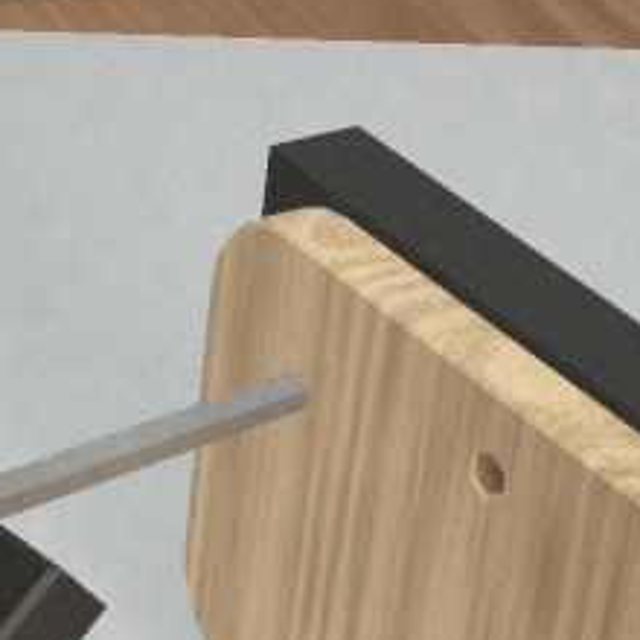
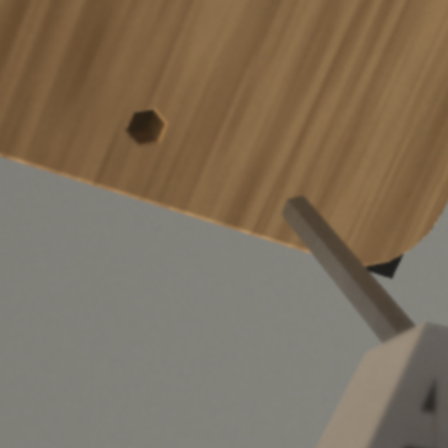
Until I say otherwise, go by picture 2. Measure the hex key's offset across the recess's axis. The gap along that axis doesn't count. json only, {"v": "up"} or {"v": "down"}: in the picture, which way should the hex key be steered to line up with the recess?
{"v": "up"}

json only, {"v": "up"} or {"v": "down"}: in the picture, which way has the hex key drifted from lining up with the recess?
{"v": "down"}

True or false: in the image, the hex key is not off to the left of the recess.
True

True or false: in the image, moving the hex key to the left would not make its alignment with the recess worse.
True

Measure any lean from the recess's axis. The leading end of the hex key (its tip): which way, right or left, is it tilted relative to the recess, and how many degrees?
Right, 6°

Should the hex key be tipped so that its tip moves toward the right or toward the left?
Its tip should move toward the left.

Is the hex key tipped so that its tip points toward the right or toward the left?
Its tip points toward the right.
